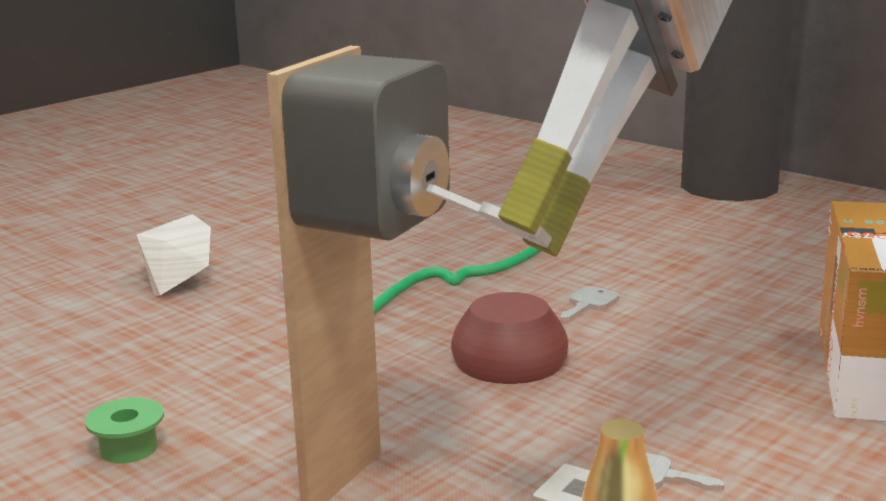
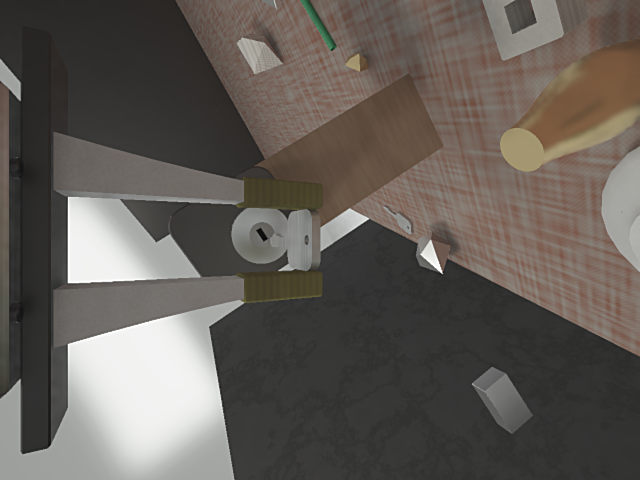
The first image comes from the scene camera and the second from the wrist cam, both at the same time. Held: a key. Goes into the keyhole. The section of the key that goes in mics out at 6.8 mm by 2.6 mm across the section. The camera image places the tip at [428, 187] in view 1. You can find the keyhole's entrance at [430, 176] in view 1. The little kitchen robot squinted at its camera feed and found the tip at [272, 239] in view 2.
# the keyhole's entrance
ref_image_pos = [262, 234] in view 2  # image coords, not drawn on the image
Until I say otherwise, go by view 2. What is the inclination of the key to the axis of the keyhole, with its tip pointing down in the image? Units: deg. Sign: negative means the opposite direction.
6
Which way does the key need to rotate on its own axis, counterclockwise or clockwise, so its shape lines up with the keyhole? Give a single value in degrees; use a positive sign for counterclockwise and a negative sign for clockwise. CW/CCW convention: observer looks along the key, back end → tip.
34
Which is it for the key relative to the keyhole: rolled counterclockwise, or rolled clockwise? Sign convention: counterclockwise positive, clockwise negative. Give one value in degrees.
-34
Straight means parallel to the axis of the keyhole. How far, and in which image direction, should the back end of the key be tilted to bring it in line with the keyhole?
13° to the left
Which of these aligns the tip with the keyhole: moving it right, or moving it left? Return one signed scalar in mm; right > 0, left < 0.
-4.9
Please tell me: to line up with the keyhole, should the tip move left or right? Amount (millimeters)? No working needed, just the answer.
4.9 mm left
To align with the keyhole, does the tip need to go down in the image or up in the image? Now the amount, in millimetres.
2.7 mm up
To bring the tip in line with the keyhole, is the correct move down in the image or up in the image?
Up
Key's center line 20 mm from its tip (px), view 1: [474, 207]
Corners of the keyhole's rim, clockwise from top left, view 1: [425, 175], [434, 170], [435, 177], [425, 182]
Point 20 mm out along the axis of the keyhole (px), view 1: [478, 182]
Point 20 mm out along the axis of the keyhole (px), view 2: [266, 238]
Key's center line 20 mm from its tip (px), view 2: [287, 239]
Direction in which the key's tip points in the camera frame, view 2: [-0.47, 0.00, 0.88]
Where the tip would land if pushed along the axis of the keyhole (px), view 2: [271, 239]
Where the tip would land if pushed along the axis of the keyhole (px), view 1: [424, 187]
